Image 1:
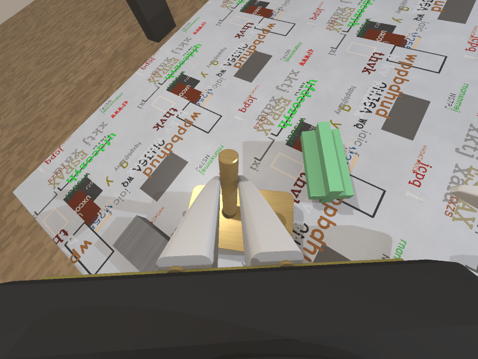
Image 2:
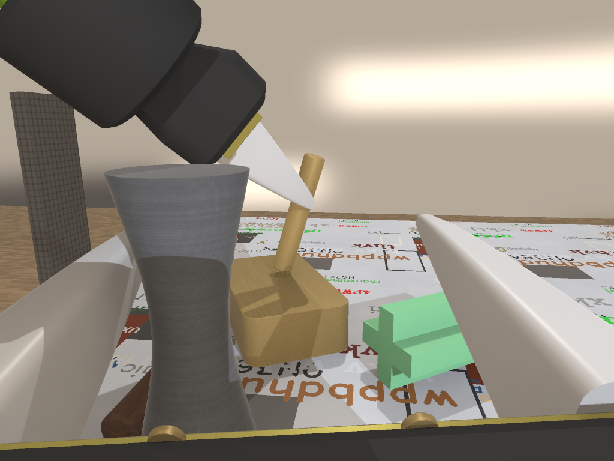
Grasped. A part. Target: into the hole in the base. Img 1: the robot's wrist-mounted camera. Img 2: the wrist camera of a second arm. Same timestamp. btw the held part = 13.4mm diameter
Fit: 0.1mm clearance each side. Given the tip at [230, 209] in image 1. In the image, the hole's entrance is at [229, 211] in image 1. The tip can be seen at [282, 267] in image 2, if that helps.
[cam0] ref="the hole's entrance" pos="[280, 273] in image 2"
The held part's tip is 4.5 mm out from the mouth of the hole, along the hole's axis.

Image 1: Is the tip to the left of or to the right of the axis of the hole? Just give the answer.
right
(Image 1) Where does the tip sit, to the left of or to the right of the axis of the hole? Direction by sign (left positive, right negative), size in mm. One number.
-1.7
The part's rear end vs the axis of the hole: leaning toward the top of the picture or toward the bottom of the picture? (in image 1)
up
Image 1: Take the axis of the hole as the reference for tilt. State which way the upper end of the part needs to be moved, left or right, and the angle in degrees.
Left, 10 degrees
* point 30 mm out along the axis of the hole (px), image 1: [222, 203]
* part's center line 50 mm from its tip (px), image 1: [229, 180]
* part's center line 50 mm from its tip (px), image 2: [302, 198]
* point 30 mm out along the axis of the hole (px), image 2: [279, 230]
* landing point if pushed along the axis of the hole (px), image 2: [282, 274]
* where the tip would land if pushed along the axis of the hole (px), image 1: [230, 210]
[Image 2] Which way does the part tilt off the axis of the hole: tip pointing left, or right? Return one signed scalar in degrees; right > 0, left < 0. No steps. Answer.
-16
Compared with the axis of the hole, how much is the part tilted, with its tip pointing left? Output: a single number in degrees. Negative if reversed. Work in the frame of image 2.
+16
